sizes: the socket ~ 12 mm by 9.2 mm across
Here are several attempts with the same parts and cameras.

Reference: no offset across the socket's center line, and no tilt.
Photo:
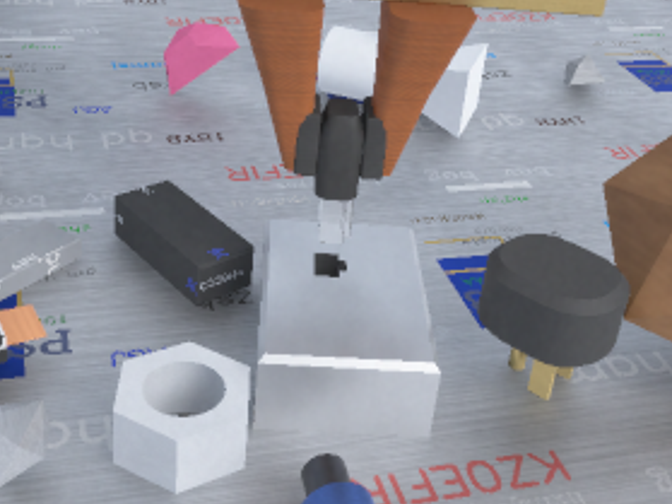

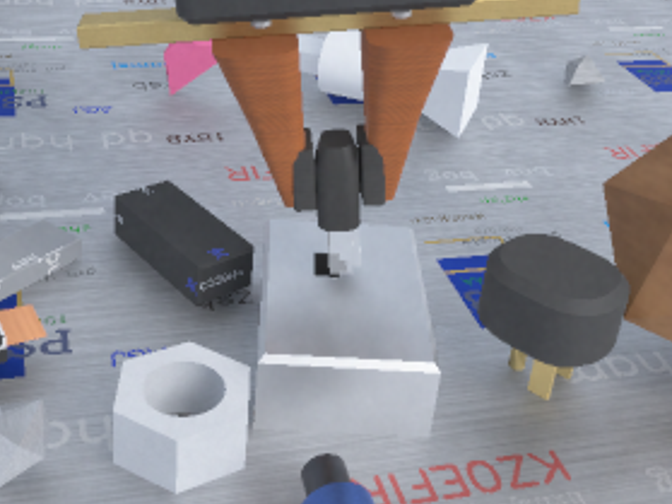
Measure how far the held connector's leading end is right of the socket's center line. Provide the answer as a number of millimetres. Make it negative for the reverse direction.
+4
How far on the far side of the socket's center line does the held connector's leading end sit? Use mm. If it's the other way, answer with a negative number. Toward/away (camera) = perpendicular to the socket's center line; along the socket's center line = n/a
-3
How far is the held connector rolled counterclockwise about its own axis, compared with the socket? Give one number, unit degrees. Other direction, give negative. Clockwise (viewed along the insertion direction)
-3
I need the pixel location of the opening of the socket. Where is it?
[326, 264]

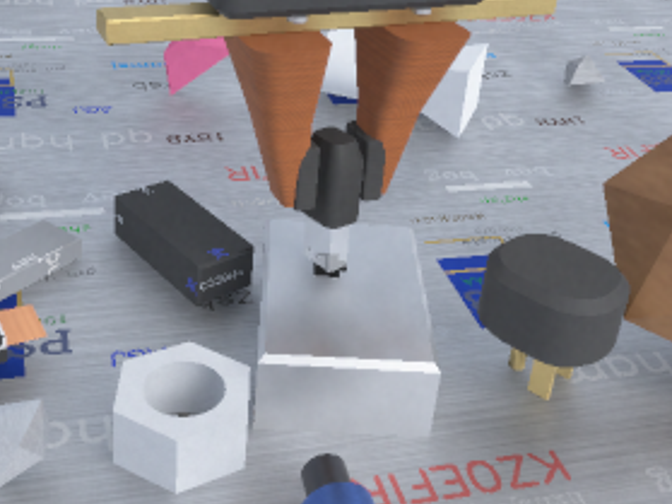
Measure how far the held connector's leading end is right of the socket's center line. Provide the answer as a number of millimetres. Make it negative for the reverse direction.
-1
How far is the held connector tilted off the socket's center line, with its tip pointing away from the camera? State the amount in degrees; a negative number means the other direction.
-2
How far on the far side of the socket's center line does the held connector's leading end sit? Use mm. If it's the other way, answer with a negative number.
-1
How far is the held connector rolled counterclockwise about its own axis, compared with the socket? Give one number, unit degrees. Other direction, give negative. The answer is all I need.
+37
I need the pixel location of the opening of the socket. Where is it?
[326, 264]

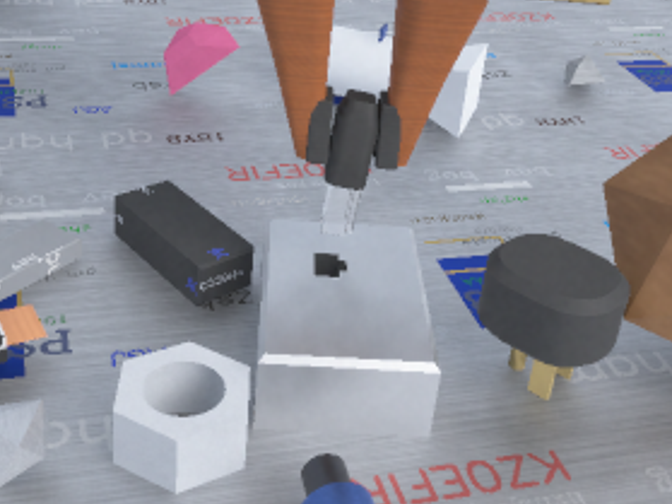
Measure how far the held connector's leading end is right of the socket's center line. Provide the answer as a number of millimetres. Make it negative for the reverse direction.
+1
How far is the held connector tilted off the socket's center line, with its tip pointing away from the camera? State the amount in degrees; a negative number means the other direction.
-9
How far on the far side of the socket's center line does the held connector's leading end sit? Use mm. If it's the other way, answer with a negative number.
+2
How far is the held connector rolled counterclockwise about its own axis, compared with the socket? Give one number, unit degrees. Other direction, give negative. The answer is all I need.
-2
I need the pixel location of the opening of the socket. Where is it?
[326, 264]

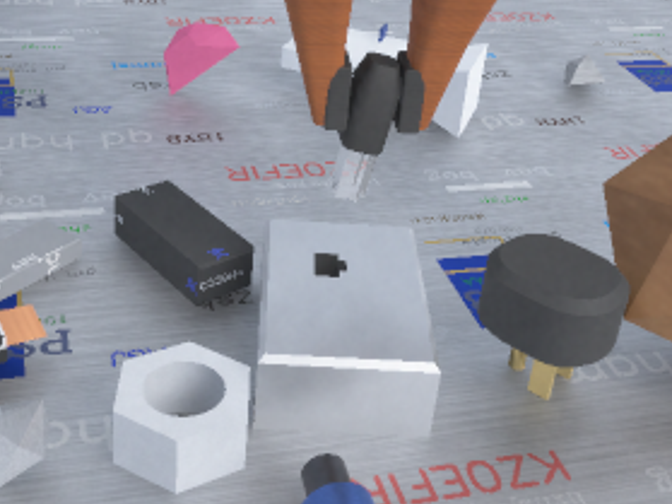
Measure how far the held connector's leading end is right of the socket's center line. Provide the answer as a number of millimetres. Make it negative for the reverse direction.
+3
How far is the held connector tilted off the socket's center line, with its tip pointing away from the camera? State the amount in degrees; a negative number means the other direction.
-6
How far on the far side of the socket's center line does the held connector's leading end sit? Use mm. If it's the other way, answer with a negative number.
+3
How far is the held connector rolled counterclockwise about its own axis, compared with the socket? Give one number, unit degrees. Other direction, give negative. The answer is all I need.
+3
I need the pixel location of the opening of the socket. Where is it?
[326, 264]

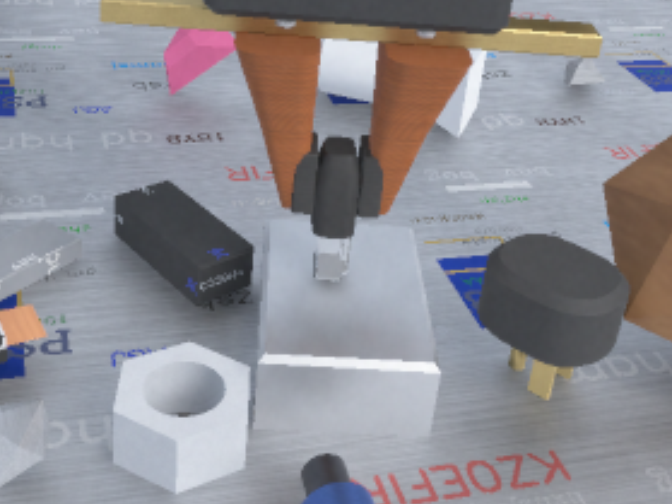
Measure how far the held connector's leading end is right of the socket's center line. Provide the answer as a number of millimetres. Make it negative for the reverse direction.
0
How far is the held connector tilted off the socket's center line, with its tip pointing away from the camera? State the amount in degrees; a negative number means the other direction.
0
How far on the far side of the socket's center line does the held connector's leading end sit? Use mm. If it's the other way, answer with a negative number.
-4
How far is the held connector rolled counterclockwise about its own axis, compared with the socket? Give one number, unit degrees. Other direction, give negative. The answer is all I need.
0
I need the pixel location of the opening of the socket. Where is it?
[326, 264]

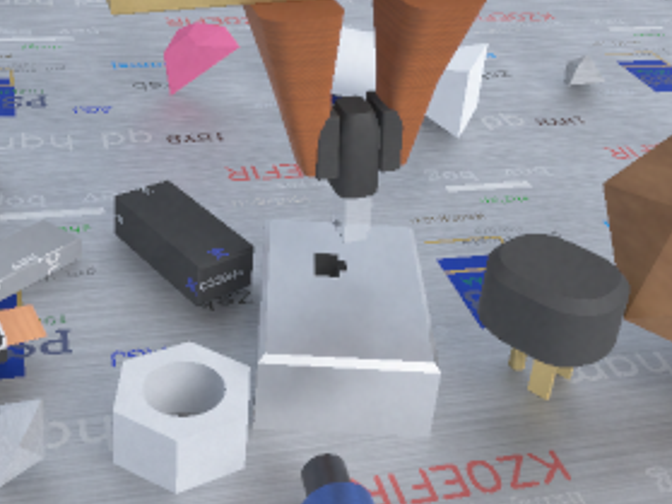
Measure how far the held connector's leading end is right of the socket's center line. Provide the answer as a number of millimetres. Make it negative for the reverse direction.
+5
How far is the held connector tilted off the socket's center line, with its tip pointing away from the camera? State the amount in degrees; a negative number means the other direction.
0
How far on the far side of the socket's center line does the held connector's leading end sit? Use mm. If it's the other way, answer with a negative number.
+1
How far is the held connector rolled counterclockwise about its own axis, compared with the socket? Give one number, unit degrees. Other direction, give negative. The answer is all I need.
+16
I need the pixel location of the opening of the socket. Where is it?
[326, 264]

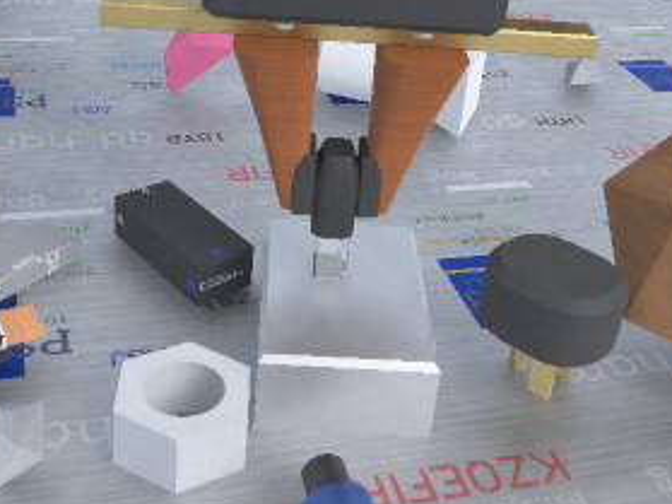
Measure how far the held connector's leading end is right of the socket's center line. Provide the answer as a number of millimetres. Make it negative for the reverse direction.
0
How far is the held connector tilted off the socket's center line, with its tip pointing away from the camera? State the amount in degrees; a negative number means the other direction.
0
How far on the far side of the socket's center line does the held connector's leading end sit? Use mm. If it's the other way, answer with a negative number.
-2
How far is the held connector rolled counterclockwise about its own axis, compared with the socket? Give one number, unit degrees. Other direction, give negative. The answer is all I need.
0
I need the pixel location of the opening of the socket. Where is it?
[326, 264]
